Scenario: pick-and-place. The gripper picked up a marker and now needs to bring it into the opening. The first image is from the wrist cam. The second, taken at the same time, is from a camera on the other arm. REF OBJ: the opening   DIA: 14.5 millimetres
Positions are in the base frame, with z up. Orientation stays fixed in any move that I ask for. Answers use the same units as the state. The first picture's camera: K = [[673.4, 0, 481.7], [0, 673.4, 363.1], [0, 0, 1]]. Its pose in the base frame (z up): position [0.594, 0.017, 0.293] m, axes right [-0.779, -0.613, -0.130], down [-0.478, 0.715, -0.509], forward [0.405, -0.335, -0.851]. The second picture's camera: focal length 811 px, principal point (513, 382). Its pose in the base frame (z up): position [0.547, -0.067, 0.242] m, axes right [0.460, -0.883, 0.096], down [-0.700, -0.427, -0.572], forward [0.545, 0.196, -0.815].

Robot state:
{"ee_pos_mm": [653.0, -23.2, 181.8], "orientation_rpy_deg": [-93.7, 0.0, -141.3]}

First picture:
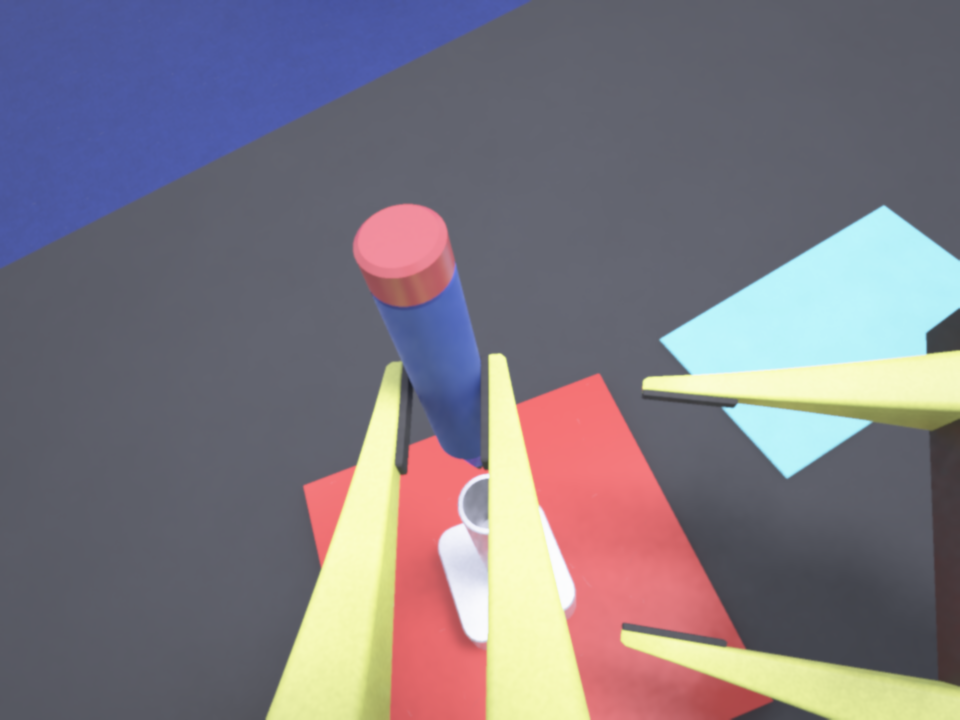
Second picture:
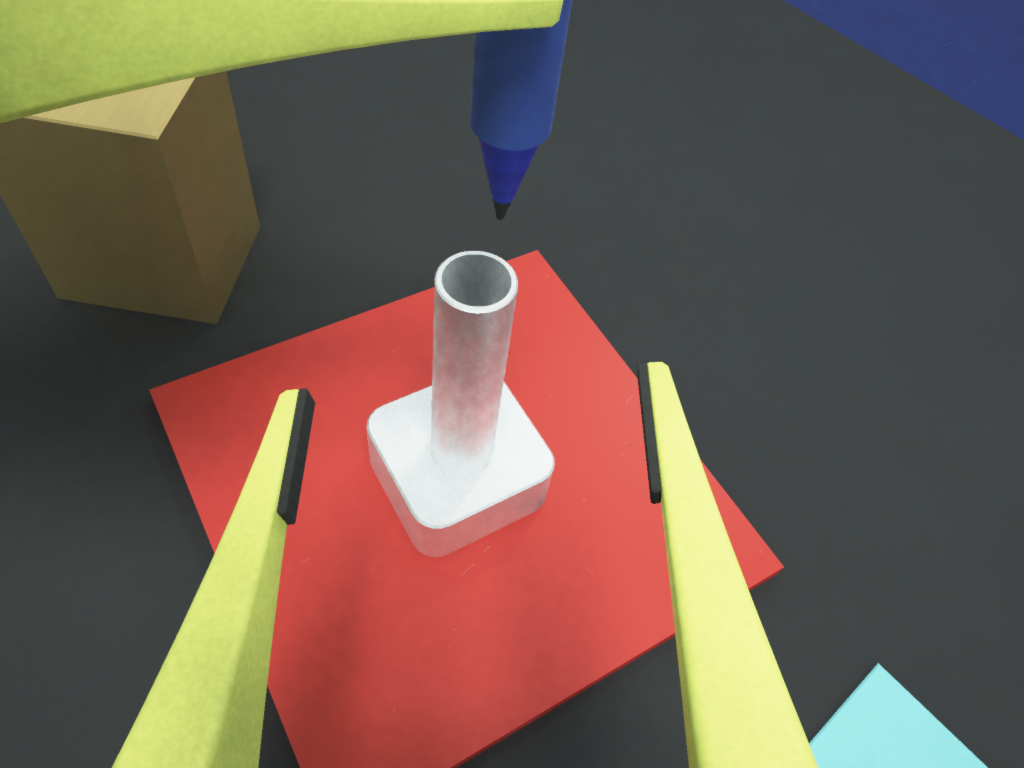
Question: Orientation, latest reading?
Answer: [-93.7, 0.0, -141.3]
